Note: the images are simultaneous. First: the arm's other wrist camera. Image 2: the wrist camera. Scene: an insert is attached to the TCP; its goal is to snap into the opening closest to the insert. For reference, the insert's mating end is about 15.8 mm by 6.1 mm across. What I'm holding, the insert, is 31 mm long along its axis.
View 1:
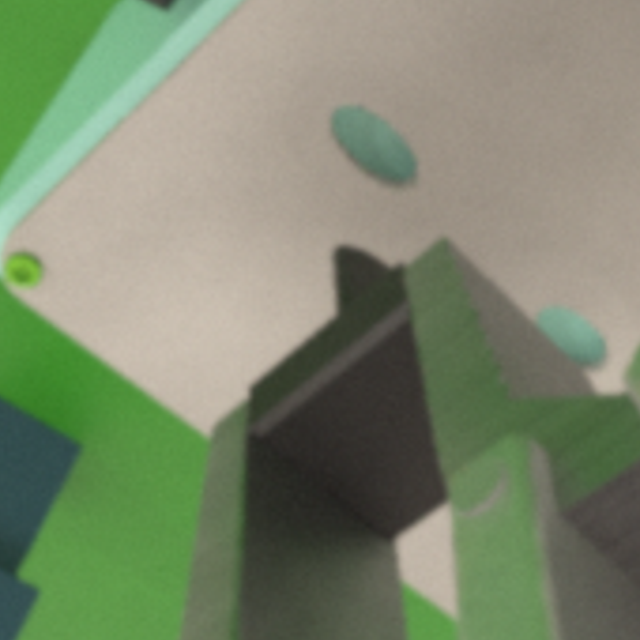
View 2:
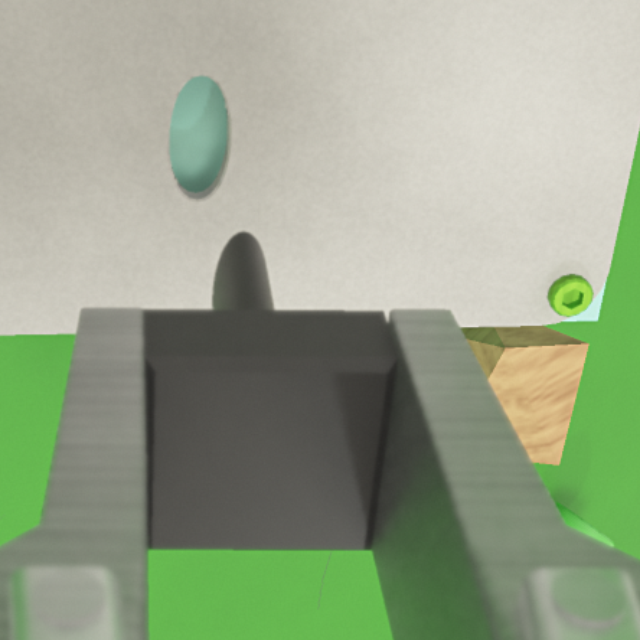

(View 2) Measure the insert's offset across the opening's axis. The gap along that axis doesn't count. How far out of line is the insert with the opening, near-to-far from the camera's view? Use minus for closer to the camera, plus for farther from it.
+2.6 mm
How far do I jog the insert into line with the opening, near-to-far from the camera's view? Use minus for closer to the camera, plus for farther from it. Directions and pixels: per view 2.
-2.6 mm
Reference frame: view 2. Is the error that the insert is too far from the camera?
Yes
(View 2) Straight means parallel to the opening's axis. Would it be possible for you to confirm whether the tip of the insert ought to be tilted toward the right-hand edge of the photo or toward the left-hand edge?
It ought to be tilted toward the left-hand edge.
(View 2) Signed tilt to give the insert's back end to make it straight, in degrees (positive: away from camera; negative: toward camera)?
-2°
